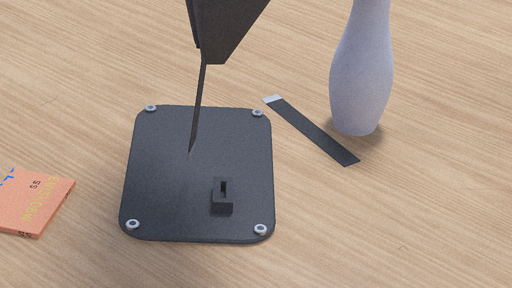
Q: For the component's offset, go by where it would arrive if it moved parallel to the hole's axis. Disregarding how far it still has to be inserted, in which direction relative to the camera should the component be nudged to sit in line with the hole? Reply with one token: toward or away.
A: toward

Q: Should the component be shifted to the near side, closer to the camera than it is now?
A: Yes

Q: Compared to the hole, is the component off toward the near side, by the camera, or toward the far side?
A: Toward the far side, 10.2 mm.

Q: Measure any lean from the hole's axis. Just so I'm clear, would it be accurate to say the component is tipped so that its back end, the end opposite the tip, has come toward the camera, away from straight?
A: Yes

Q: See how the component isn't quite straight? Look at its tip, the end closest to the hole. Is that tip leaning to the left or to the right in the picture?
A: Left

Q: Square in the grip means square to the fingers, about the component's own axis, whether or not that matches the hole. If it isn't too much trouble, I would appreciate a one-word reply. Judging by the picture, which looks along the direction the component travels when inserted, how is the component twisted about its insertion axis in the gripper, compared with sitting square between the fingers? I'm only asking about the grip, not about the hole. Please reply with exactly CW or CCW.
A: CW

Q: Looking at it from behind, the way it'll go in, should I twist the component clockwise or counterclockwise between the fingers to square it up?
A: counterclockwise

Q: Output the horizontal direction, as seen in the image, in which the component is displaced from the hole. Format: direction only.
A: left

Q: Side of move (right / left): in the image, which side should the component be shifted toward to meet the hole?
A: Right

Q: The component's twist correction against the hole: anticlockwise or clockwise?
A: The twist correction is anticlockwise.

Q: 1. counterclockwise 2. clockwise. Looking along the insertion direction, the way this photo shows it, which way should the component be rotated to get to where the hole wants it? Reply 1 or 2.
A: 1

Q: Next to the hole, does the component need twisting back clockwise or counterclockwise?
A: counterclockwise
